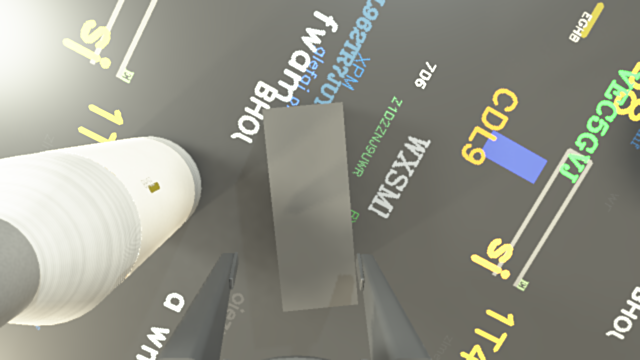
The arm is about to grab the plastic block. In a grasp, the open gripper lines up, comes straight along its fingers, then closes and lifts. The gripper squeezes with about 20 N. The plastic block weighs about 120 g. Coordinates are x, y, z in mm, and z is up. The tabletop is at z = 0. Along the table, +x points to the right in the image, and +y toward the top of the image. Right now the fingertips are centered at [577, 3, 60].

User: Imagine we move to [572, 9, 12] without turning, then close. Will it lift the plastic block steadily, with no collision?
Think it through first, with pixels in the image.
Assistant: Open fingertips: [240, 216] and [334, 217]
Their height above the table: 12 mm
Way in: a finger hits the plastic block at [341, 267].
Answer: No.
